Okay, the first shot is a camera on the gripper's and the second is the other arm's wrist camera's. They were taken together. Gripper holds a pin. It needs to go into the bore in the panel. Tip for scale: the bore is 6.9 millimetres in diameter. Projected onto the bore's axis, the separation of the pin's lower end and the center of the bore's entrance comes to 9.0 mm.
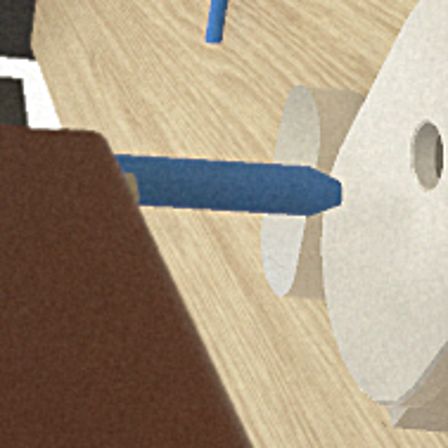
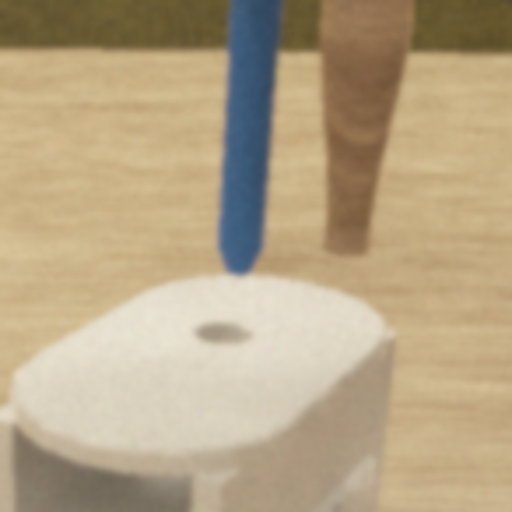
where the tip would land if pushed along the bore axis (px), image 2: x=234, y=348
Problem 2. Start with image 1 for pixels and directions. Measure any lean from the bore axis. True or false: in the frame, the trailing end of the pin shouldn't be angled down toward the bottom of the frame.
True
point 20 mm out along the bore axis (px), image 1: x=237, y=136
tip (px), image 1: x=337, y=192
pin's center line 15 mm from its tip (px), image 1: x=195, y=183
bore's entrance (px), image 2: x=223, y=332
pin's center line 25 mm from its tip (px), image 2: x=254, y=39
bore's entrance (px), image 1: x=426, y=155
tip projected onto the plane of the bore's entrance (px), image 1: x=422, y=201
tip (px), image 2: x=238, y=272
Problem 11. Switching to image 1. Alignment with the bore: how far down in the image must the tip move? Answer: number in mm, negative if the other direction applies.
-5
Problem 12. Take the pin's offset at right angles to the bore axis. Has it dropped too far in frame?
Yes
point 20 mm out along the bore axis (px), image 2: x=232, y=161
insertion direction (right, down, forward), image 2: [0.00, 0.91, 0.42]
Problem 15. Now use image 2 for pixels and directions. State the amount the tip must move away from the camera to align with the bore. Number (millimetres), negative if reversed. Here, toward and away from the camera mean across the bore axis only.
5
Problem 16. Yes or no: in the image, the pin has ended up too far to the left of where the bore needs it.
No
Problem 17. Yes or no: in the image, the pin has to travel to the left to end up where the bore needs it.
Yes
